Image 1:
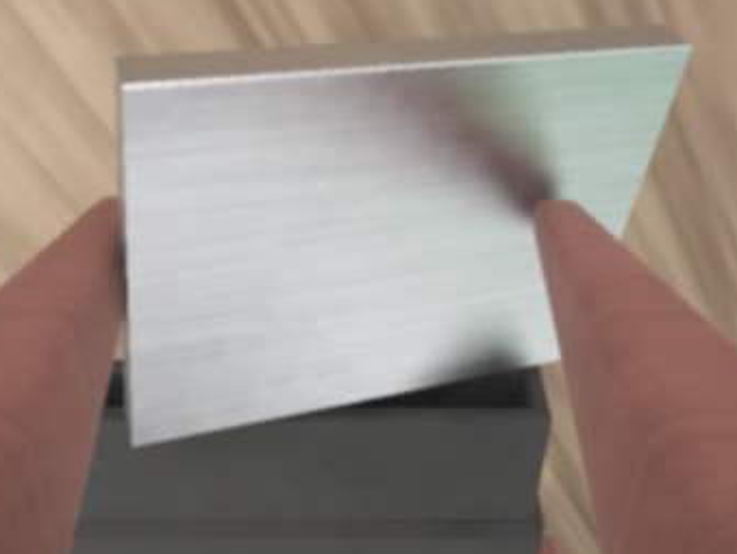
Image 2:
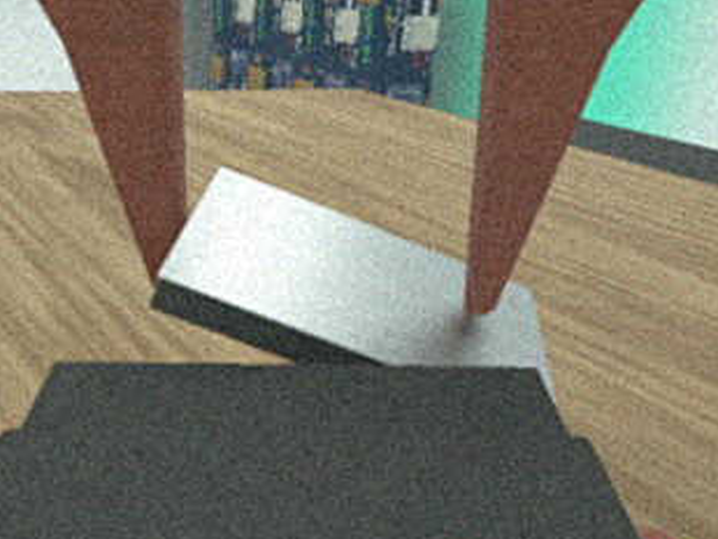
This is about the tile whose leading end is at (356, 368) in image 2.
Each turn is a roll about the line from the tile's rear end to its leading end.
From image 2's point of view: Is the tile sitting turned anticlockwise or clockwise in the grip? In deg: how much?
clockwise, 19.3 degrees
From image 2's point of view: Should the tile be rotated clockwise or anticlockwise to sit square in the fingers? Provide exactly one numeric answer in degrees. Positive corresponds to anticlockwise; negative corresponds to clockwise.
19.3
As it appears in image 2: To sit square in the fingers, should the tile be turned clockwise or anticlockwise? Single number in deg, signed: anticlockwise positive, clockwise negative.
19.3
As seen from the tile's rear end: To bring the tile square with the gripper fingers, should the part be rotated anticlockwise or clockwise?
clockwise
